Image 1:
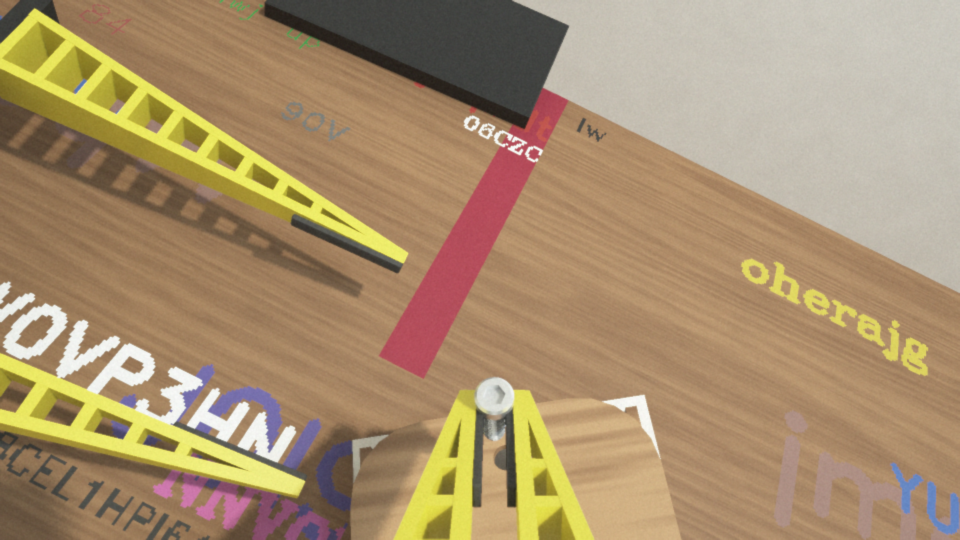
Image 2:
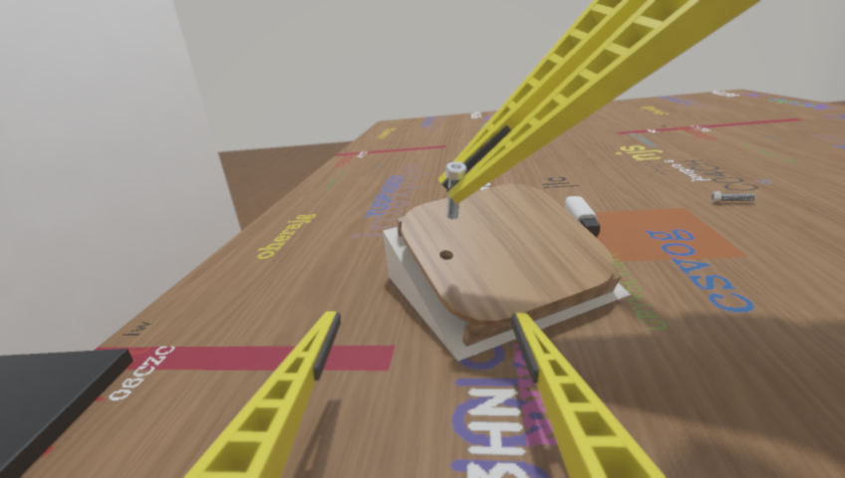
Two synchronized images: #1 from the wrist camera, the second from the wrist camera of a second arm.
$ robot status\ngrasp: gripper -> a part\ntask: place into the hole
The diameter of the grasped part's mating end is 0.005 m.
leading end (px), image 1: [494, 430]
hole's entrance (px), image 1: [505, 457]
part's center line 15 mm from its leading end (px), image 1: [494, 408]
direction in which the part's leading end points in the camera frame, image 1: [0.02, 0.50, 0.86]
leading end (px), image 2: [452, 216]
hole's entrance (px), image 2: [446, 255]
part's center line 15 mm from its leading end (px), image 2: [454, 184]
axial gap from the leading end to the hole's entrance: 22.7 mm
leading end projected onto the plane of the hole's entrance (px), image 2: [447, 256]
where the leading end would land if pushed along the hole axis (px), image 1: [502, 458]
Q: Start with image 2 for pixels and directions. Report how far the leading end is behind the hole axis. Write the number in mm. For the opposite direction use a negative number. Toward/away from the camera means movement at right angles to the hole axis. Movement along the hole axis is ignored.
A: -0.8
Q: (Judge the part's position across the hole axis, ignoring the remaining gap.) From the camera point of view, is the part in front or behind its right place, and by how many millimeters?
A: In front, 0.8 mm
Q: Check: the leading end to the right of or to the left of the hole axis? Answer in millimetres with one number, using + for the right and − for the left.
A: 0.5
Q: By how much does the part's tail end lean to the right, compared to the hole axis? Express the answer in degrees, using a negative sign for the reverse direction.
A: -2.2
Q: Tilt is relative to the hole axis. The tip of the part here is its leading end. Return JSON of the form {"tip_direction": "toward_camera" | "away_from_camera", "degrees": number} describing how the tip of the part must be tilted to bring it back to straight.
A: {"tip_direction": "away_from_camera", "degrees": 4.5}
